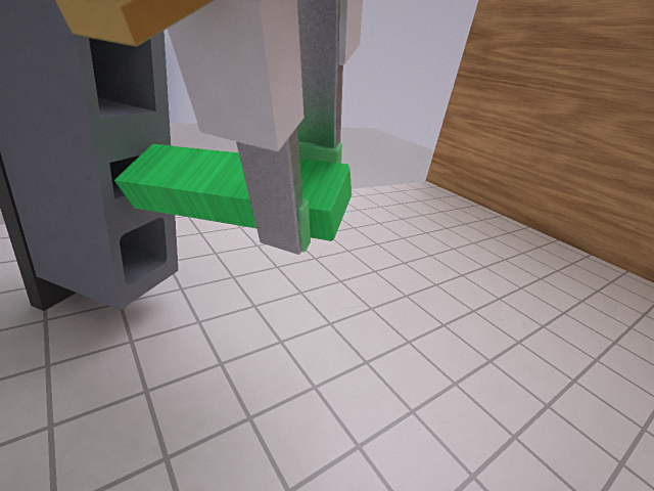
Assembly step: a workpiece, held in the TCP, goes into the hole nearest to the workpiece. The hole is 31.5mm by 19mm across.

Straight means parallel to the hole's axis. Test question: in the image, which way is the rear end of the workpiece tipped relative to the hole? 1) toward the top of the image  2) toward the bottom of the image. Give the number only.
1
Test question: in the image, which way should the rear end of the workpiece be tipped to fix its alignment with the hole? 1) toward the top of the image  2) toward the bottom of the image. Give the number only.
2
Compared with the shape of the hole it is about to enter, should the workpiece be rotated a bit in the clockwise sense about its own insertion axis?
Yes
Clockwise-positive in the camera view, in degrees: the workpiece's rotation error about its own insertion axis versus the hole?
-24°
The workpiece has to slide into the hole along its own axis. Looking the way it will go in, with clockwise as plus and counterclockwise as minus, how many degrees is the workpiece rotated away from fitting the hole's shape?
-24°
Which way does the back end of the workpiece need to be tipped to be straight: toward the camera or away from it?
The back end needs to be tipped away from the camera.
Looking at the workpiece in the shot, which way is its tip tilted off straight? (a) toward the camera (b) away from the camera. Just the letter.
b
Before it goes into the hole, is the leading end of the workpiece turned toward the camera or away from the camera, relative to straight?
away
